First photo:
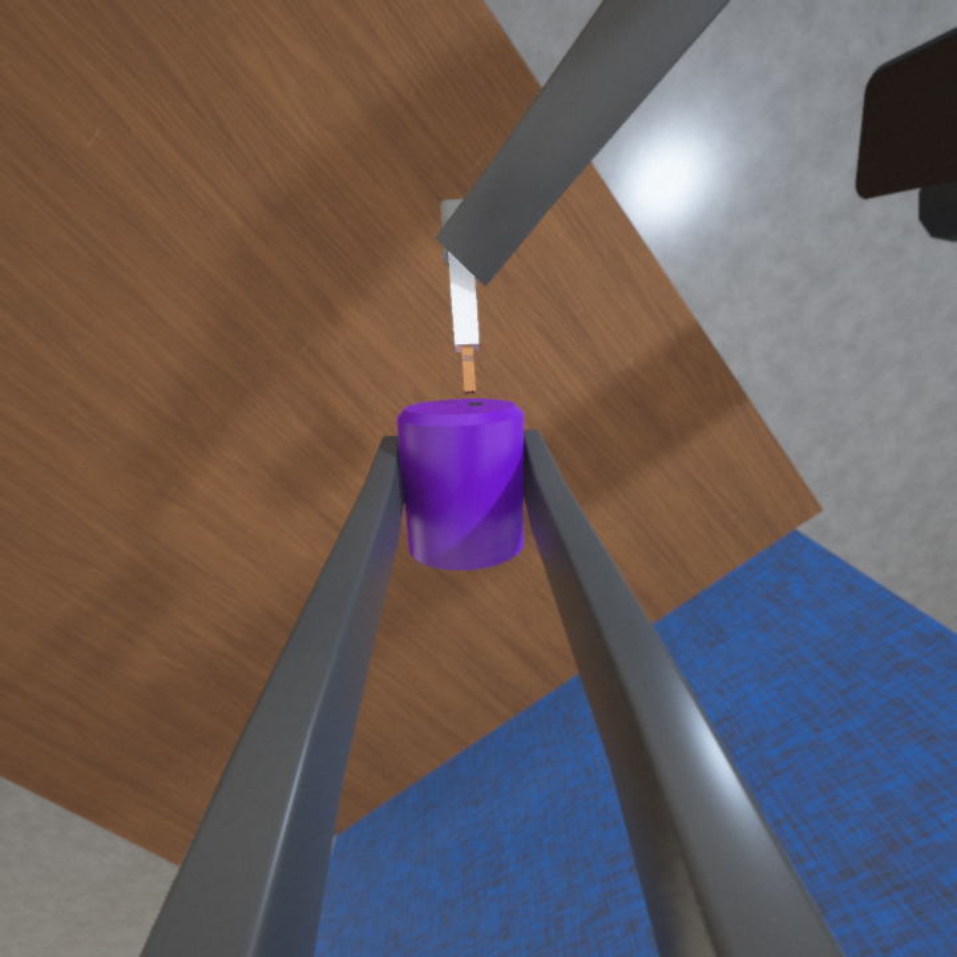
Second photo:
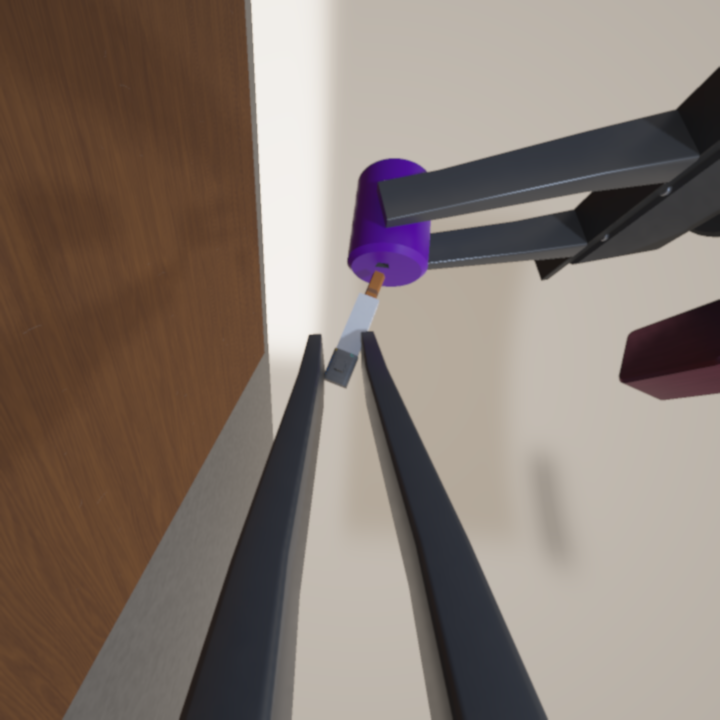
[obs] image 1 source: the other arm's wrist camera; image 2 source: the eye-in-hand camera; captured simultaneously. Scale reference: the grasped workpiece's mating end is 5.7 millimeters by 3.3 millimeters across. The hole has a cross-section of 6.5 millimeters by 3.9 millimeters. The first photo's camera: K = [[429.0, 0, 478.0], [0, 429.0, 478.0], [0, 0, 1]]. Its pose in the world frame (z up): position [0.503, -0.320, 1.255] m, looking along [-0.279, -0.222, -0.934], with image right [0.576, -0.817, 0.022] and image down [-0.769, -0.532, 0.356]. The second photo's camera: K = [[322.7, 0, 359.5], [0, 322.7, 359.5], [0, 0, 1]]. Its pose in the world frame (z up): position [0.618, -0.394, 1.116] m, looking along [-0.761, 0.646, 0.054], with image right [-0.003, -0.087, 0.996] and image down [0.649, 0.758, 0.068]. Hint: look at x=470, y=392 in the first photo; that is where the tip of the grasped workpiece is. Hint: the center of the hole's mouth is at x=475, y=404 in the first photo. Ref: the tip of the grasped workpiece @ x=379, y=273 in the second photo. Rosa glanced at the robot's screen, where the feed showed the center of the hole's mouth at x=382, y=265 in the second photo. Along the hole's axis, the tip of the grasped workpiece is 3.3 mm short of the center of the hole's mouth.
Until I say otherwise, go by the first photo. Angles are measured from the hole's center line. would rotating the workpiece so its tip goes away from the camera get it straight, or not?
yes
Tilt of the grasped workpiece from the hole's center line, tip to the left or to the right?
Right
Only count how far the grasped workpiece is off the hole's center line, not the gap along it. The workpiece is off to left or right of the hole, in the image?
Left
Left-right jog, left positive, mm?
-1 mm
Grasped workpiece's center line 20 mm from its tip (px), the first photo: x=465, y=322
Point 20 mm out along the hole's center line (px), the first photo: x=472, y=331
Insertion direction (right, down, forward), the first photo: [0.03, 0.95, 0.30]
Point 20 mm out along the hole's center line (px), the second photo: x=377, y=308
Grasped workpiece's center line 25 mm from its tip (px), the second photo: x=358, y=324
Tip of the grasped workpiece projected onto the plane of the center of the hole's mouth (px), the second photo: x=380, y=266
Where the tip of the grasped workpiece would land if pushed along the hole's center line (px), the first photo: x=470, y=403
